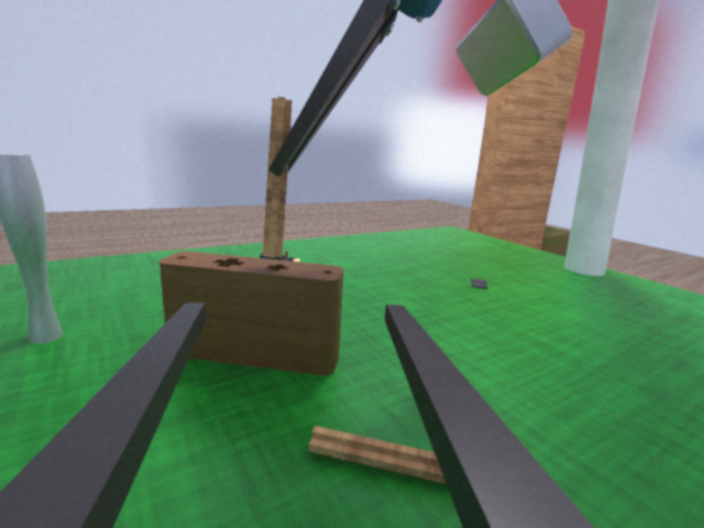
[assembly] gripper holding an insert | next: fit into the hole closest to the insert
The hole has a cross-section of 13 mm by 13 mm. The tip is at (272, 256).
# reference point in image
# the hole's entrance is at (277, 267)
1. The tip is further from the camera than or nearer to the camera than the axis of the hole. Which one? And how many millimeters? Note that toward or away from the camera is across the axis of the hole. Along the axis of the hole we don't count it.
2.8 mm nearer
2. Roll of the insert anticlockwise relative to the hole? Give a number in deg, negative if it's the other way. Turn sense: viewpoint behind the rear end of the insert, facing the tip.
12
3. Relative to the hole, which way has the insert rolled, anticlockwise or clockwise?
Anticlockwise
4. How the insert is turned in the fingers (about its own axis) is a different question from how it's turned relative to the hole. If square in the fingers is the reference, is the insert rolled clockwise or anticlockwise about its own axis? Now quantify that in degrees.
4° anticlockwise
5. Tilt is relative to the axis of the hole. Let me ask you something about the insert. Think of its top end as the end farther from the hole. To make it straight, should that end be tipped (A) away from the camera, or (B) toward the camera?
B
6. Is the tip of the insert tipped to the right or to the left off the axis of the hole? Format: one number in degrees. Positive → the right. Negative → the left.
-4
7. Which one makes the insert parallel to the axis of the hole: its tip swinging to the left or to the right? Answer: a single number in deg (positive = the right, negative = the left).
4
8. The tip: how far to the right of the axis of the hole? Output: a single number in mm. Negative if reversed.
-3.1
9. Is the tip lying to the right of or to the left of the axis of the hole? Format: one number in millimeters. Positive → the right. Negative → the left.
-3.1
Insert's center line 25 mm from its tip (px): (275, 214)
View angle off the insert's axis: 85°
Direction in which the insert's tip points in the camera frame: [-0.08, 0.99, 0.10]
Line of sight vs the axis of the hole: 72°
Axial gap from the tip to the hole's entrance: 7.9 mm
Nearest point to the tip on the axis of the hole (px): (277, 255)
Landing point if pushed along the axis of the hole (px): (272, 268)
